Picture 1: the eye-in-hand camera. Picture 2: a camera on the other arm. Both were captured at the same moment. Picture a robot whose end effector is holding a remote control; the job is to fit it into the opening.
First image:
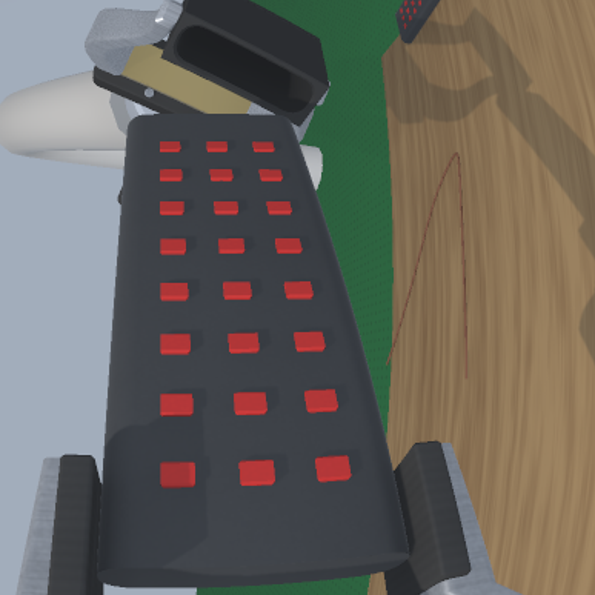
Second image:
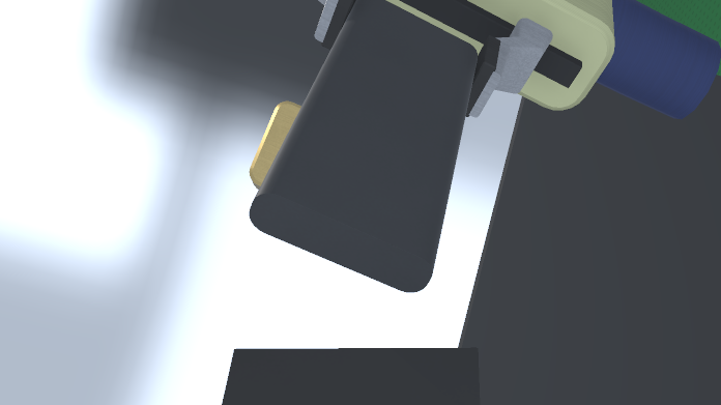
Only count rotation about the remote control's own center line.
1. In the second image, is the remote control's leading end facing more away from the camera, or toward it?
toward
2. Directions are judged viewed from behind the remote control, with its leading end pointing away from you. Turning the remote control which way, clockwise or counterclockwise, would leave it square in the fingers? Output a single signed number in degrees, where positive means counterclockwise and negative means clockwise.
0
